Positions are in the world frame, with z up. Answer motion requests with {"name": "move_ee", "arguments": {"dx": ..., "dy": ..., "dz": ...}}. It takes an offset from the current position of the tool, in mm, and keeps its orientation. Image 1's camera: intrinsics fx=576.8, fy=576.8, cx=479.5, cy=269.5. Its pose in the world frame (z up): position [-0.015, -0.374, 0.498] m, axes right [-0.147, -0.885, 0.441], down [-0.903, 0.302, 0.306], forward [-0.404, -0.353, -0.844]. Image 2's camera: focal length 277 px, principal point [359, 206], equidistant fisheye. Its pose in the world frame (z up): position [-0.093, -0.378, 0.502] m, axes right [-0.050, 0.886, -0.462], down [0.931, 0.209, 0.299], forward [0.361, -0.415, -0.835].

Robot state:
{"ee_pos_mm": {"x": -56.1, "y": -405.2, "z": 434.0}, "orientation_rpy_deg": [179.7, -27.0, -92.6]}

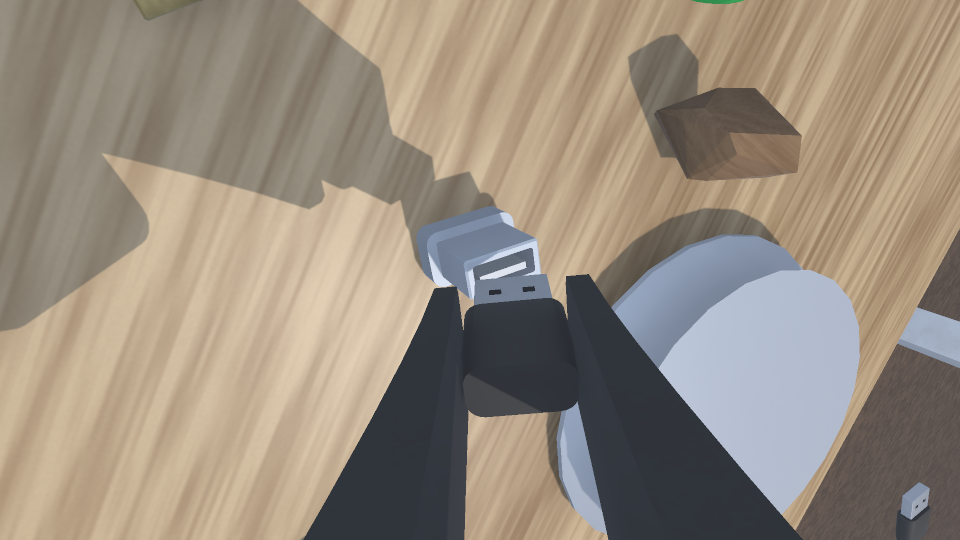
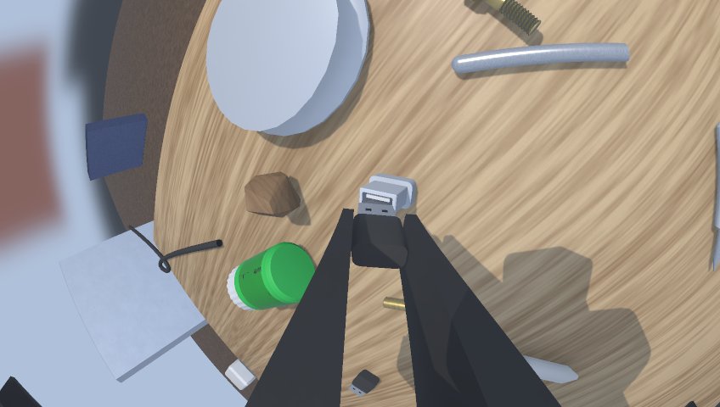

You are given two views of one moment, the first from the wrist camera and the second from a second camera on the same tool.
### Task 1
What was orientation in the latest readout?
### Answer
[179.7, -27.0, -92.6]
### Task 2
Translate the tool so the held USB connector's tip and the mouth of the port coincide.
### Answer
{"name": "move_ee", "arguments": {"dx": -0.1, "dy": -3.0, "dz": -8.0}}
